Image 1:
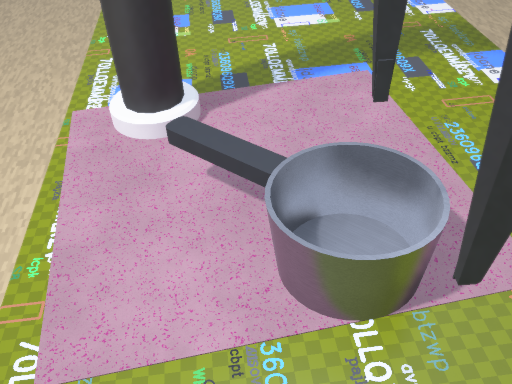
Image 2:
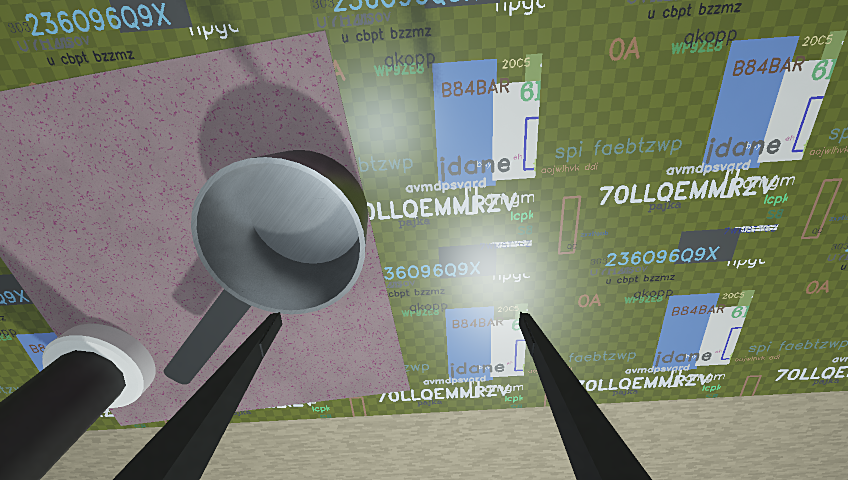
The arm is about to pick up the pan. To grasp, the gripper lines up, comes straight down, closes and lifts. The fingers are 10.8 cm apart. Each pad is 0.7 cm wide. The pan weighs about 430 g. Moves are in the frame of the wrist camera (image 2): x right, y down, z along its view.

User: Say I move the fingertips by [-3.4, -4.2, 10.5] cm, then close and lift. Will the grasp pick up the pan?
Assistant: Yes.

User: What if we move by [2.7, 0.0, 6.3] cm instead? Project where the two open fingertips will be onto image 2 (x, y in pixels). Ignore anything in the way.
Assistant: [364, 296] and [536, 296]

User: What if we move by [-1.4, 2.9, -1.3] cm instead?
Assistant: [235, 394] and [493, 393]

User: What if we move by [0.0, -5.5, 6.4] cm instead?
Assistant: [321, 209] and [492, 209]

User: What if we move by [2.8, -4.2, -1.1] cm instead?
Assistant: [336, 225] and [590, 225]
